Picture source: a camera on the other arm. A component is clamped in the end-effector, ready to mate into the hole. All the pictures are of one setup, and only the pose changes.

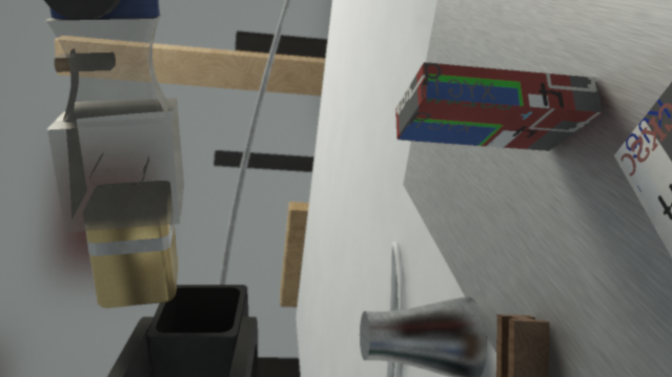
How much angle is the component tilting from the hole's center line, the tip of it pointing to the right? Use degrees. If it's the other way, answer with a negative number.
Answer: -0.2
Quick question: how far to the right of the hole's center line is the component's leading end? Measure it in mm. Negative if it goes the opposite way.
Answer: -16.7
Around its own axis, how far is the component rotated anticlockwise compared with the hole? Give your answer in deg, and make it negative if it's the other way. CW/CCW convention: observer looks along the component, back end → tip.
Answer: +10.1
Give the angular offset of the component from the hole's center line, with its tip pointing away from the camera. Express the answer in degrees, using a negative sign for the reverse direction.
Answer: -0.7

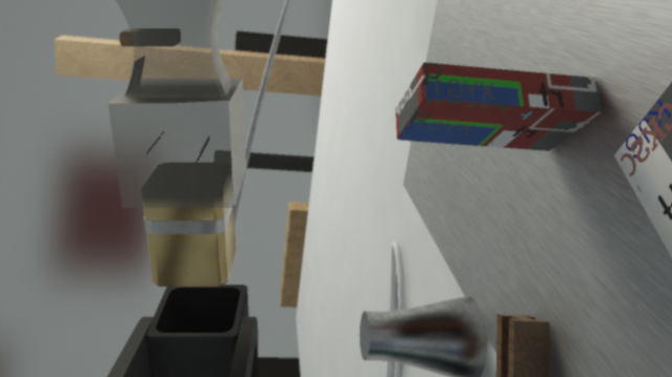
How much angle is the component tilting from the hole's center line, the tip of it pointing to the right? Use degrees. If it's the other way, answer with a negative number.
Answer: 0.0
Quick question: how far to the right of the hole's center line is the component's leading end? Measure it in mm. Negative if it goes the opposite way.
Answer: 0.0
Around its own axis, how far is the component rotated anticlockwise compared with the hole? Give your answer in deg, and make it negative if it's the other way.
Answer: 0.0
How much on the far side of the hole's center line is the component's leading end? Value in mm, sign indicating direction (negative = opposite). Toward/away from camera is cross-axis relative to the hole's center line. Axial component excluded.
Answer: 0.0
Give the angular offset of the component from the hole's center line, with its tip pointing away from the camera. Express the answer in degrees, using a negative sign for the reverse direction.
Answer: 0.0

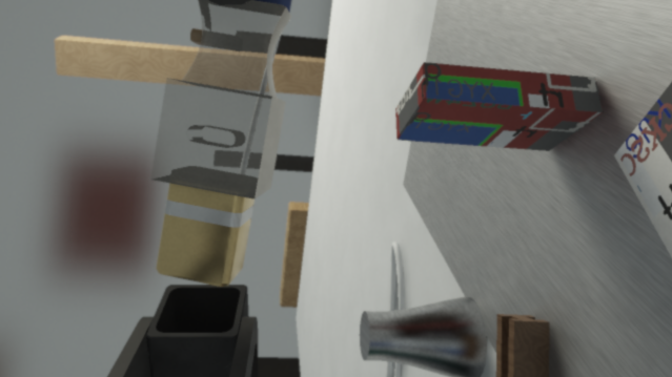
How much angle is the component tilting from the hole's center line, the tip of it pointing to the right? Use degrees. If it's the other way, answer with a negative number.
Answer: -13.7
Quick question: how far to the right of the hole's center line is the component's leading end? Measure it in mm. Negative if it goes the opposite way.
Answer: +1.2
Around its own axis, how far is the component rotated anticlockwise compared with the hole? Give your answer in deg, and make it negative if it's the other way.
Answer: -6.4
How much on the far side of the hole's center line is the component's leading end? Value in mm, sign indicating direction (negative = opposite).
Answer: -1.7
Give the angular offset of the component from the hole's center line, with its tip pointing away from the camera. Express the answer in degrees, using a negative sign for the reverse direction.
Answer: -14.2

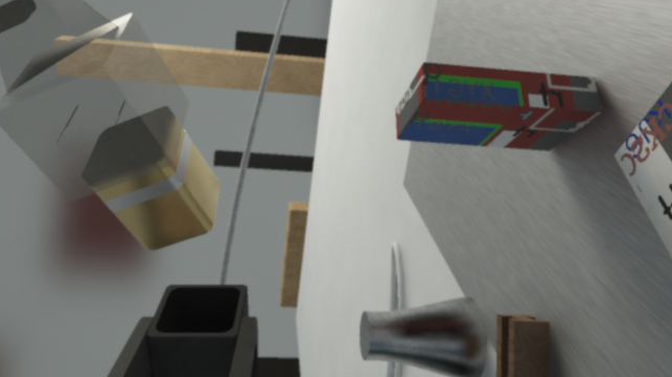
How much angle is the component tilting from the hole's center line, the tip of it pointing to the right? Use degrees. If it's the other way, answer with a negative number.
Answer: +25.6
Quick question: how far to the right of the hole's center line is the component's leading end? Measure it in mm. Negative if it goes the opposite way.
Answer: -2.0
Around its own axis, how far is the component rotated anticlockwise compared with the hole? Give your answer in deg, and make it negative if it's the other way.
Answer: -0.8
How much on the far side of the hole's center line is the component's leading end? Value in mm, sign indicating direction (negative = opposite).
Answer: +0.5
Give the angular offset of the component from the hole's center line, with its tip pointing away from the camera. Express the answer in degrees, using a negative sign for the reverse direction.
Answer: +12.1

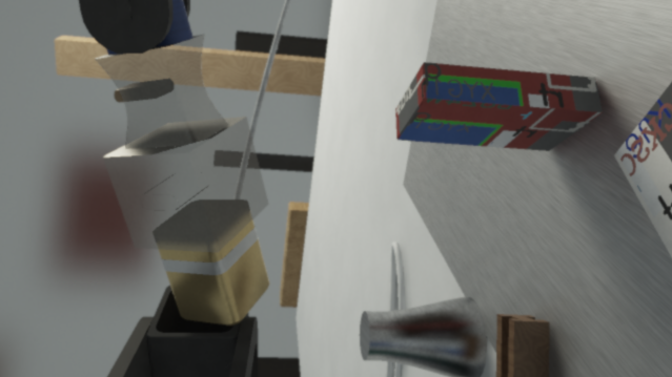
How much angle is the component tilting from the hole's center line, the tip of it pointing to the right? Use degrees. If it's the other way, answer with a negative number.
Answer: +11.2
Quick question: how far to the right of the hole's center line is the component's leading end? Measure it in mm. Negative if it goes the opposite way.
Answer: +8.3
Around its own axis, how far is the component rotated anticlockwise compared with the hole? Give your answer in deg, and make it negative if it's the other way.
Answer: -24.8
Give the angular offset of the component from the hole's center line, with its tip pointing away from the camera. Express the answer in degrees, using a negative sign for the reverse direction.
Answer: -3.7

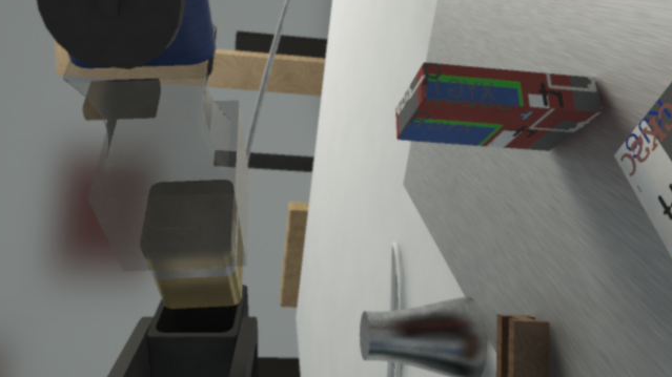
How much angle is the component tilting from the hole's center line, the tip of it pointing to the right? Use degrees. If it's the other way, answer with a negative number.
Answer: +5.8
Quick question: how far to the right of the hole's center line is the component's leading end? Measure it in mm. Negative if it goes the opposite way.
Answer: +2.4
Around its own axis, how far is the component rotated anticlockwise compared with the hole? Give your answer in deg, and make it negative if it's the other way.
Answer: +3.2
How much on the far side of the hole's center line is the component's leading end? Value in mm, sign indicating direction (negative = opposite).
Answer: -6.0
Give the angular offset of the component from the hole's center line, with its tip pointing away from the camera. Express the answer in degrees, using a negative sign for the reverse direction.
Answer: +26.5

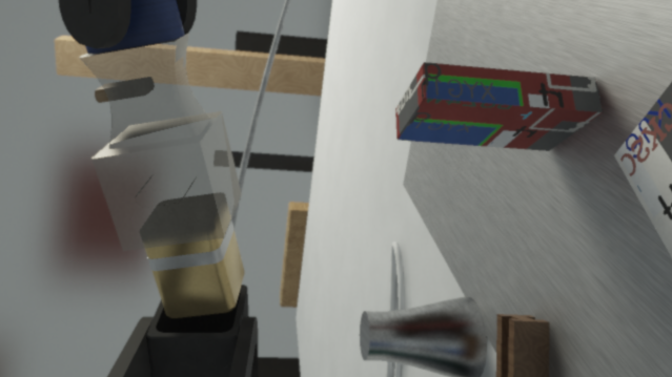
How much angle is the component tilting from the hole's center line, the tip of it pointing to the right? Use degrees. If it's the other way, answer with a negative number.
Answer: +9.6
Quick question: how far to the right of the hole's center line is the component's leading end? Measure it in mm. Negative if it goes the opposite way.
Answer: +2.7
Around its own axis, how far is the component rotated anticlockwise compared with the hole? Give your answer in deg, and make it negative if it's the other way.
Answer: -2.7
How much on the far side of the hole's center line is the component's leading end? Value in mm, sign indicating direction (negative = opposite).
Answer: +3.3

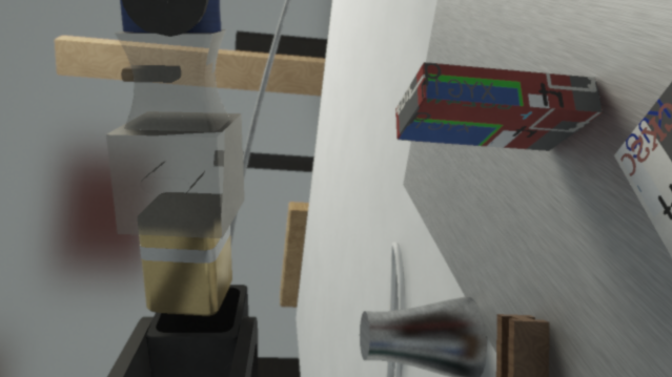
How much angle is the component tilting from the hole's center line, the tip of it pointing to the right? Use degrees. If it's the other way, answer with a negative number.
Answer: -0.9
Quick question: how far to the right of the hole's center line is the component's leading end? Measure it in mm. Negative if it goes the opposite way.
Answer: -2.2
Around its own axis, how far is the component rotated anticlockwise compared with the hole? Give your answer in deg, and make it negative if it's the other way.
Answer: -5.7
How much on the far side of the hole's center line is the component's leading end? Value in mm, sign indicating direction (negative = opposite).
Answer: +1.2
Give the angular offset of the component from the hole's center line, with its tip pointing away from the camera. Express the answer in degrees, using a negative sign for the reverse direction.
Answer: -3.2
